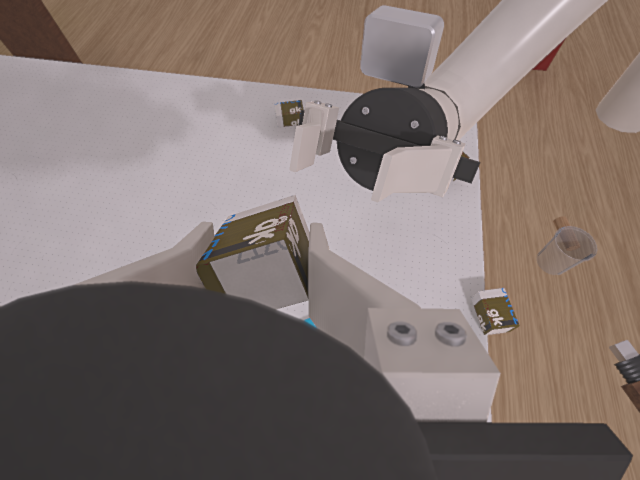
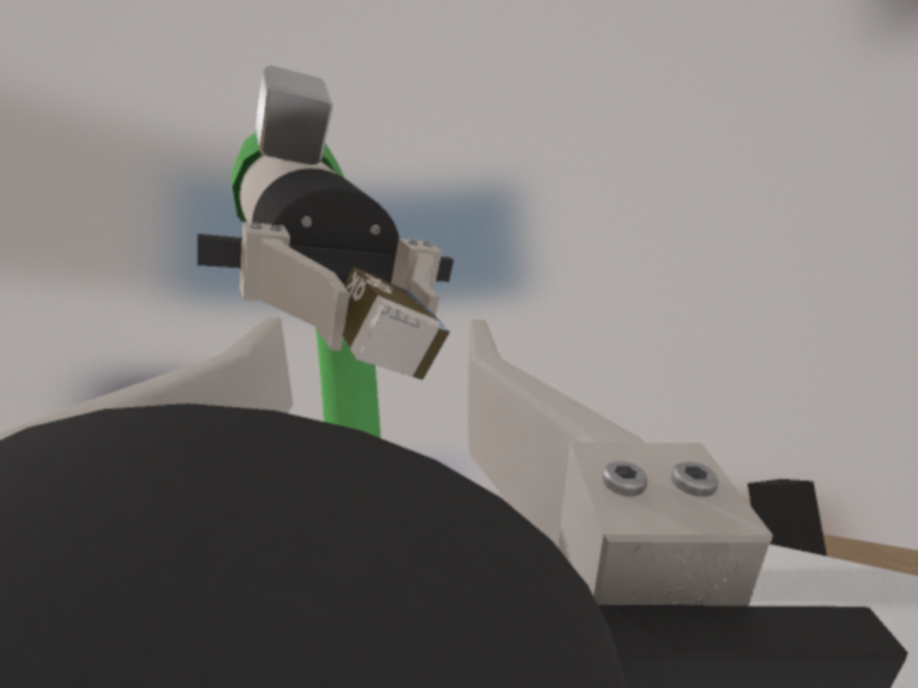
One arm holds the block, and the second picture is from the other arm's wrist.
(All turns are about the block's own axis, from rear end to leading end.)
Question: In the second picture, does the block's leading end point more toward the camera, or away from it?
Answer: Toward

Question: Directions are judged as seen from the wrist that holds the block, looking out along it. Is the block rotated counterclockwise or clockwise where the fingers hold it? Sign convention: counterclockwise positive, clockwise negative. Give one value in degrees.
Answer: 19

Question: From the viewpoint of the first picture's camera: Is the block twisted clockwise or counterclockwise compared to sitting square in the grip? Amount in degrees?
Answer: 19° counterclockwise
